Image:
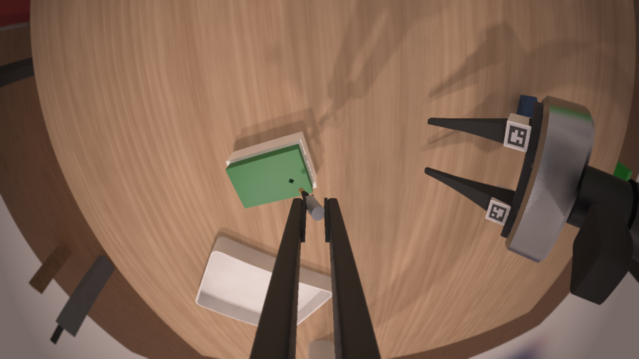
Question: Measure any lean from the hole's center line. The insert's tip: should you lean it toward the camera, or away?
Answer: toward
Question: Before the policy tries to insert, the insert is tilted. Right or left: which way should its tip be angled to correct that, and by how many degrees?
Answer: Right, 18 degrees
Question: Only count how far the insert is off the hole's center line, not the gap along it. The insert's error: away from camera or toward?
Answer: Toward the camera.
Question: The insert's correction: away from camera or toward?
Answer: Away from the camera.
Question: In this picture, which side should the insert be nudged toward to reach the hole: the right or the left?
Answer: It should be nudged toward the left.
